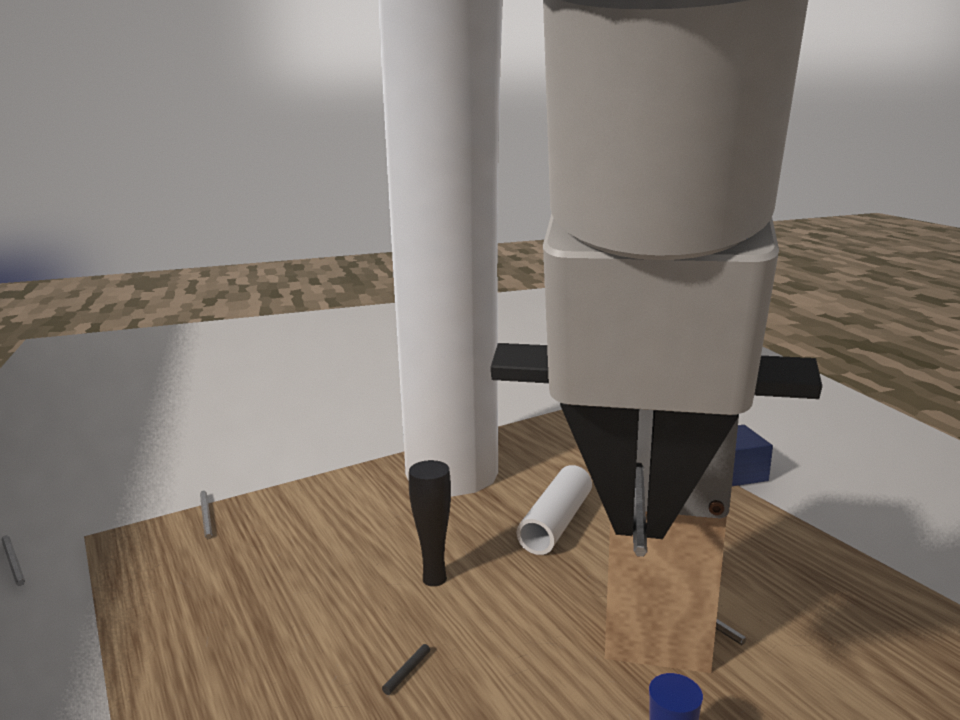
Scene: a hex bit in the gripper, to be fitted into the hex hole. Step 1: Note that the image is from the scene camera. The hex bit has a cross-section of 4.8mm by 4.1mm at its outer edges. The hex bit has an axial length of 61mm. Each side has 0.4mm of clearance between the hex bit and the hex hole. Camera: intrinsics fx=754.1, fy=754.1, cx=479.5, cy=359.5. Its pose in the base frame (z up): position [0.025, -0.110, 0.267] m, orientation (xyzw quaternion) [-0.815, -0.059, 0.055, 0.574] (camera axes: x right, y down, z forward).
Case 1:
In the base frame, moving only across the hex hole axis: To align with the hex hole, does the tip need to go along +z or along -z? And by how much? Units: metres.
0.0032 m -z
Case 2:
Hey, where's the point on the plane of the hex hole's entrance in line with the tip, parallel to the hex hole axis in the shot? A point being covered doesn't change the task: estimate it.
(638, 461)
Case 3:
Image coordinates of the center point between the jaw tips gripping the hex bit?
(639, 529)
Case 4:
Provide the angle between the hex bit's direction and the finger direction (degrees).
71
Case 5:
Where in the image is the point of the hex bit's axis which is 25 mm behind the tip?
(638, 500)
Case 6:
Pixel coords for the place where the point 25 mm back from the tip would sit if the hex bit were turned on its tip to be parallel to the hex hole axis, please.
(636, 501)
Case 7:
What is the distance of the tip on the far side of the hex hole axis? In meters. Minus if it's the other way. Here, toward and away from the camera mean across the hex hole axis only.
-0.0032
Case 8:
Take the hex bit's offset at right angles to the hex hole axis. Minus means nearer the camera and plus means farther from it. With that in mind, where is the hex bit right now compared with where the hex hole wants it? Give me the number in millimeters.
-3.2 mm
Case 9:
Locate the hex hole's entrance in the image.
(637, 467)
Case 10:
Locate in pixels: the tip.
(637, 471)
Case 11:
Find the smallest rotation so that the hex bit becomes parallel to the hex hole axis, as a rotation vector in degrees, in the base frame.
[1, 0, -2]
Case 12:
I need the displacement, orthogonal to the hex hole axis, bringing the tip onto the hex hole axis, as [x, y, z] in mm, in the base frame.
[0.0, 0.0, -3.2]
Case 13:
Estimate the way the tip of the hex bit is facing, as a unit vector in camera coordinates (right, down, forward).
[0.18, -0.32, 0.93]
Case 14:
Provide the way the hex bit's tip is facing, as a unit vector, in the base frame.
[0.02, 1.00, -0.02]
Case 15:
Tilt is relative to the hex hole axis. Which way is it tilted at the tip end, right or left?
left
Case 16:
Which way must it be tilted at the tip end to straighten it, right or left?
right
